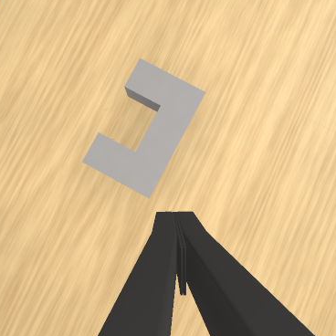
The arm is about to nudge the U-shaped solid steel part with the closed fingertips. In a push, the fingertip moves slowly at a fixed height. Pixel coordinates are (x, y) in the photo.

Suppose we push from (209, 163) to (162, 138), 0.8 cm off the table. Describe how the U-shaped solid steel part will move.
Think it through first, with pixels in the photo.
In the photo, it goes mostly left.
The center of mass is at (149, 131).
The push's line passes through the center of mass.
Pushing left, through the center of mass, slides it with almost no turn.
Answer: It slides along with almost no turn.
